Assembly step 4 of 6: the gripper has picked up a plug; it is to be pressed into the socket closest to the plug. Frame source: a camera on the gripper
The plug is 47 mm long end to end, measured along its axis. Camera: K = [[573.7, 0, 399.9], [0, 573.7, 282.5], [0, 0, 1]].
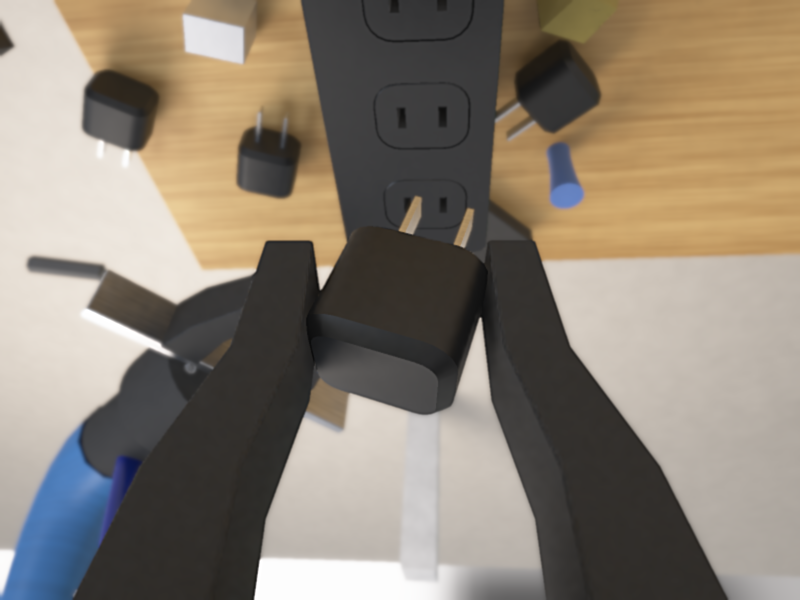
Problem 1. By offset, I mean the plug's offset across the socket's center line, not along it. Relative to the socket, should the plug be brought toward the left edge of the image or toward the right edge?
It should be brought toward the left edge.
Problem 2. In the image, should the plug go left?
Yes
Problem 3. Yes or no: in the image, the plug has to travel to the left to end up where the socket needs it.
Yes
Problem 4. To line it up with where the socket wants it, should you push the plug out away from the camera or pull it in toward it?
Push out
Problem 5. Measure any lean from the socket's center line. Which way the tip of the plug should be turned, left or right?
It should be turned to the left.
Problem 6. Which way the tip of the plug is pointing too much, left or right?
It points too much to the right.
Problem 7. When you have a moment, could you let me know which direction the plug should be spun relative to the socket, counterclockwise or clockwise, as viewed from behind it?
Counterclockwise
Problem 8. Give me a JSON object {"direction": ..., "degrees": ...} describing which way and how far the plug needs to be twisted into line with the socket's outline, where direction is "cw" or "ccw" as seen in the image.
{"direction": "ccw", "degrees": 3}
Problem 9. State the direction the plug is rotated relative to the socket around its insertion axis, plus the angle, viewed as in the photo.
clockwise, 3°
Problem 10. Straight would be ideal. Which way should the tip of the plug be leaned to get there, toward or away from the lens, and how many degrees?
Away from the lens, 2°
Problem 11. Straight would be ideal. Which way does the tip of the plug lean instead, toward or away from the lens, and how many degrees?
Toward the lens, 2°
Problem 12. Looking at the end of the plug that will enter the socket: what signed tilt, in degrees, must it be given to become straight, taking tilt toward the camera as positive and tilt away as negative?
-2°
